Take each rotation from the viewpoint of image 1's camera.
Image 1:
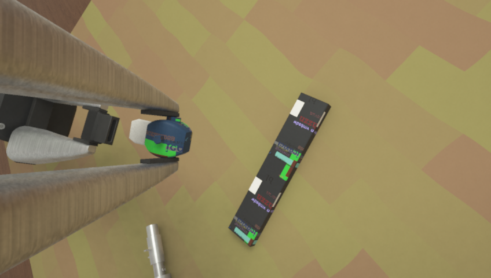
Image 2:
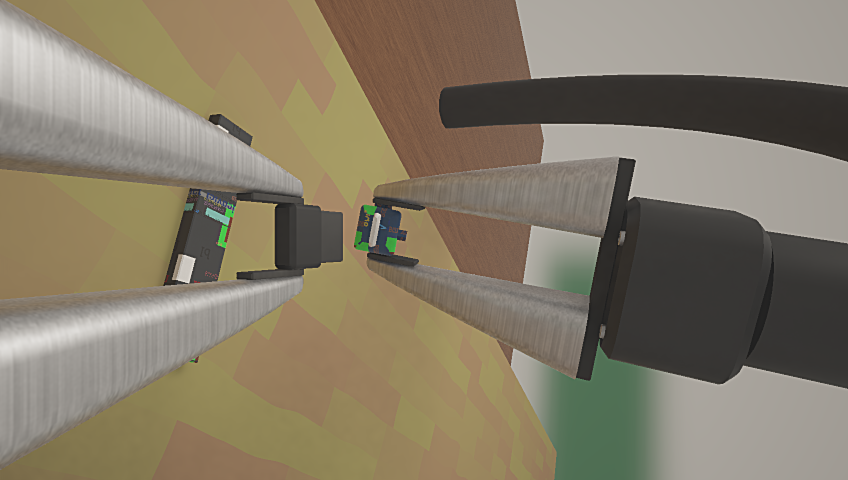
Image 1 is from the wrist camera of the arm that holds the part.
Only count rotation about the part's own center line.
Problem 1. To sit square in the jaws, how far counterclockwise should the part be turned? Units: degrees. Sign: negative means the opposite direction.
-4
